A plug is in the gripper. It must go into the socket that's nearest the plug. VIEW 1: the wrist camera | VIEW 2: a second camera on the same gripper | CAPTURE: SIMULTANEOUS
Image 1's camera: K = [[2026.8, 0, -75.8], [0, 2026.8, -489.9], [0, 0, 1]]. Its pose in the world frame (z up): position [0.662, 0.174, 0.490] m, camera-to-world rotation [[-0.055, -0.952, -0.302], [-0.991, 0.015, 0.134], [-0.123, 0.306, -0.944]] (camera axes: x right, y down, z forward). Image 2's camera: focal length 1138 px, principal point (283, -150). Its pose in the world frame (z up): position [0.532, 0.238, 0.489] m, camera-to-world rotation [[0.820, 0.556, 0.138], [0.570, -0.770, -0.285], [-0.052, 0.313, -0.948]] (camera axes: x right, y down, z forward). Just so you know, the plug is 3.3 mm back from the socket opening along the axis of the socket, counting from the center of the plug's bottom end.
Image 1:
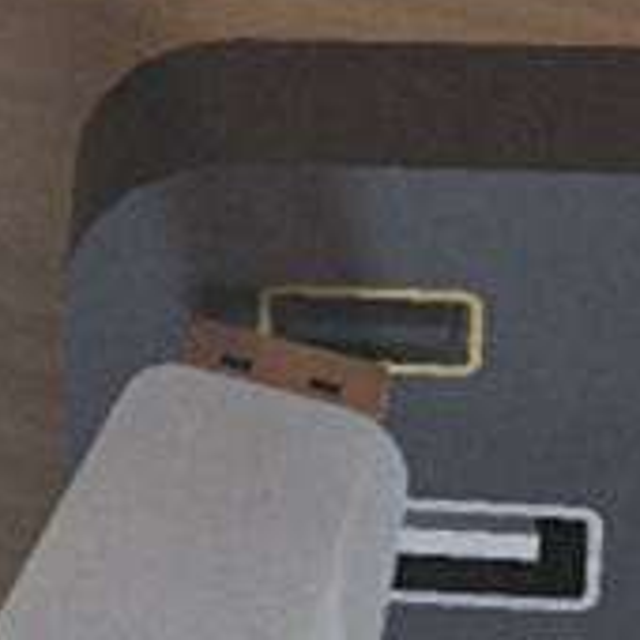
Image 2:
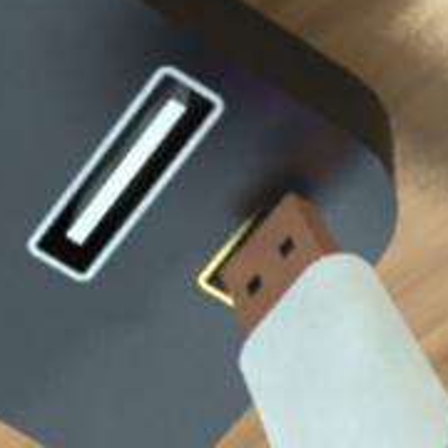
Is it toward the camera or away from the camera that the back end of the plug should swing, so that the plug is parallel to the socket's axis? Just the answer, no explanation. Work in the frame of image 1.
away
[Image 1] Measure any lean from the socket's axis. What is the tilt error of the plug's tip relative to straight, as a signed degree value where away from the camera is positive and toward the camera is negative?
+20°
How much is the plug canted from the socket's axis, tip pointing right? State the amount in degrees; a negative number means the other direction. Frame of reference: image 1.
9
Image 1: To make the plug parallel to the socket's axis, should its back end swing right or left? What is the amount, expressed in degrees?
right, 9°
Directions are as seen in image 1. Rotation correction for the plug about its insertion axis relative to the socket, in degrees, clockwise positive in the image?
-7
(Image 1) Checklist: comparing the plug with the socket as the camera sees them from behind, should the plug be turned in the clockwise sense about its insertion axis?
No
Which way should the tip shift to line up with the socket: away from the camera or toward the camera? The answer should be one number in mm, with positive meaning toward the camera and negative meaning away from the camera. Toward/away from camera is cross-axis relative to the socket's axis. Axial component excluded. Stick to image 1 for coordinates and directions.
0.5
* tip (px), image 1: (288, 375)
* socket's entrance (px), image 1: (369, 329)
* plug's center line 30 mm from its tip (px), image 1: (202, 611)
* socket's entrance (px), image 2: (251, 256)
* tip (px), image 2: (268, 239)
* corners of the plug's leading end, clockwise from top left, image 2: (289, 190), (317, 206), (248, 288), (218, 273)
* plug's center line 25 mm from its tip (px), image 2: (355, 416)
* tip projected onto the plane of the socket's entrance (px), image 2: (270, 221)
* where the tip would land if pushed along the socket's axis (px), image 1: (286, 338)
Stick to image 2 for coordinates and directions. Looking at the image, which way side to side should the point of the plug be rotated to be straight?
Right
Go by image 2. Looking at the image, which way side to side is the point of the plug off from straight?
Left
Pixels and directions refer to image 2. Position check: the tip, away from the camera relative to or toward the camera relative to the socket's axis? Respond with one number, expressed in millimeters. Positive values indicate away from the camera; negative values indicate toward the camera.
-5.0
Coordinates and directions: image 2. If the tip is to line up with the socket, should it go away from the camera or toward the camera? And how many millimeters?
away, 5.0 mm
